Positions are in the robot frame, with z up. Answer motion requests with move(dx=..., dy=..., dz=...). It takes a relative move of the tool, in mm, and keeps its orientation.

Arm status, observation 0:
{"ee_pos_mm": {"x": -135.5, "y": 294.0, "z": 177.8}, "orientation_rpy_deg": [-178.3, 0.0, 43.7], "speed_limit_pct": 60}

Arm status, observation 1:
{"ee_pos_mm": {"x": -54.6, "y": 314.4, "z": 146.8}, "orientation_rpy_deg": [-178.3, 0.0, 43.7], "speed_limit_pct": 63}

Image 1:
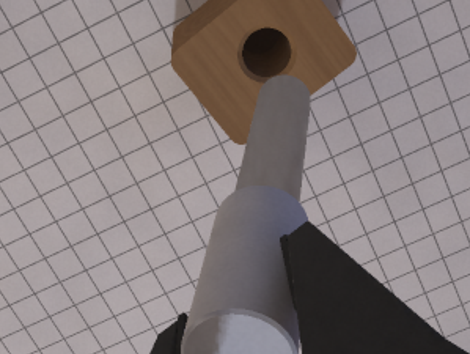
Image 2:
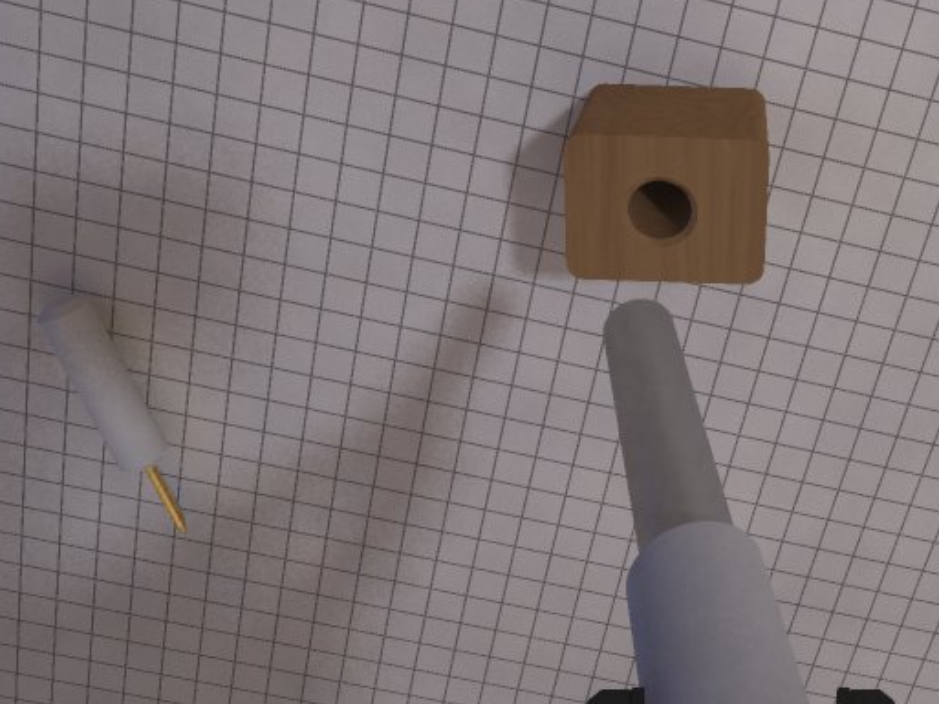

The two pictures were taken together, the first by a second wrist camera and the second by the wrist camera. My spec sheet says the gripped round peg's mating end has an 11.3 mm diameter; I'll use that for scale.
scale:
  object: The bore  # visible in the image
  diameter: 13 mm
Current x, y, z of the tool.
{"x": -54.6, "y": 314.4, "z": 146.8}
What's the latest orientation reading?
[-178.3, 0.0, 43.7]
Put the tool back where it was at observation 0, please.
move(dx=-80.9, dy=-20.4, dz=31.0)
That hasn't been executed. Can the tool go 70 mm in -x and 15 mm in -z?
move(dx=-70.0, dy=0.0, dz=-15.0)
